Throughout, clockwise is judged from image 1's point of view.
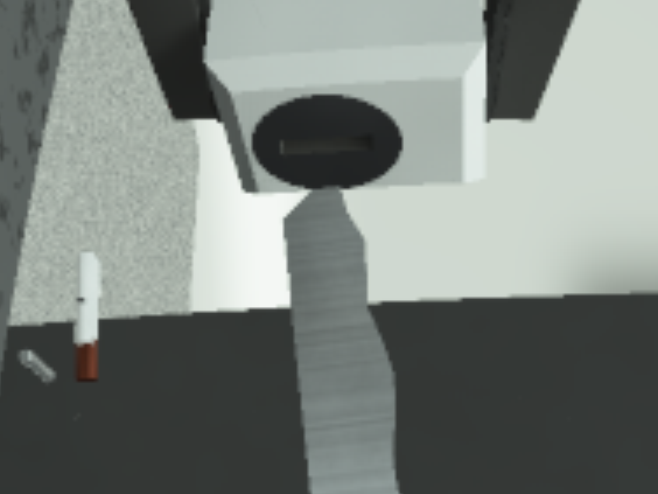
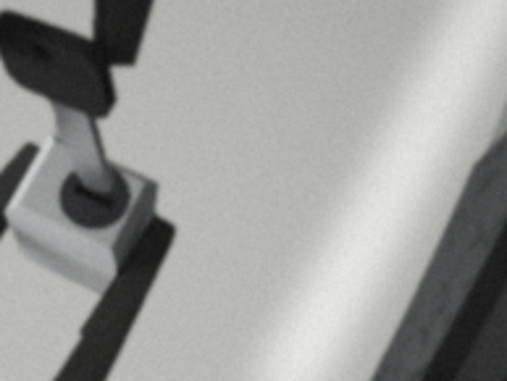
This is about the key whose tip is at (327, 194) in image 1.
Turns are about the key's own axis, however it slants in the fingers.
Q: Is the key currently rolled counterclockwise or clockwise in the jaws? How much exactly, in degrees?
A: 31.8° clockwise
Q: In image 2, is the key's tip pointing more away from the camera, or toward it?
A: Away
